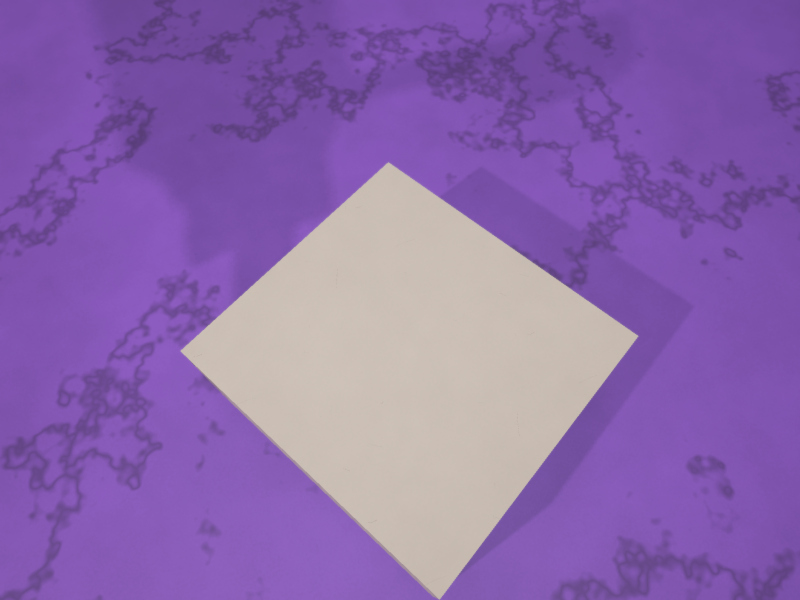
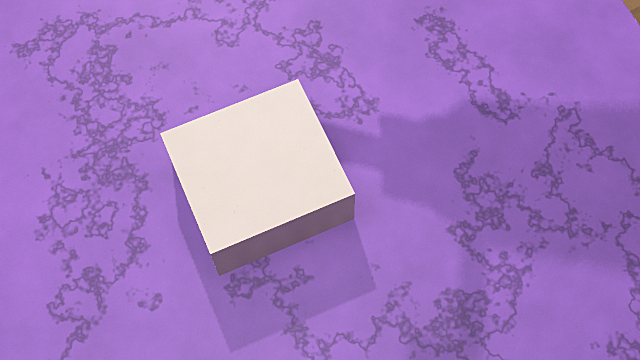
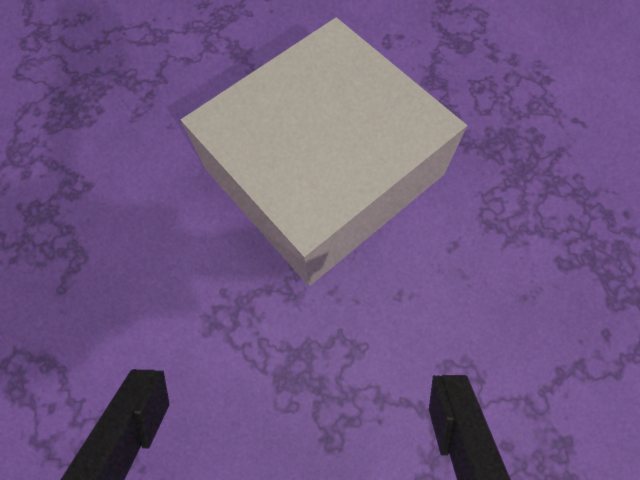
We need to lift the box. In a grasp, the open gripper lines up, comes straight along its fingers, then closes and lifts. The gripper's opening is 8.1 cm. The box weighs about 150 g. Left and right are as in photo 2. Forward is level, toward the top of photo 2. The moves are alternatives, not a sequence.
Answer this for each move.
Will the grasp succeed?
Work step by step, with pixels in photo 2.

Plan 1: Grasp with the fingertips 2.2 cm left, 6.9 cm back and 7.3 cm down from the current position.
Open fingertips: [242, 90] and [340, 117]
Their height above the table: 2.9 cm
Way in: clear.
The fingers overlap it by 2.1 cm from their tips.
They meet a corner or a slope.
That's too steep for friction to hold.
Answer: No

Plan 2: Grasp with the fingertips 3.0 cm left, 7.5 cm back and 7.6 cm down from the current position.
Open fingertips: [233, 99] and [331, 126]
Their height above the table: 2.5 cm
Way in: clear.
The fingers overlap it by 3.1 cm from their tips.
They meet a corner or a slope.
That's too steep for friction to hold.
Answer: No
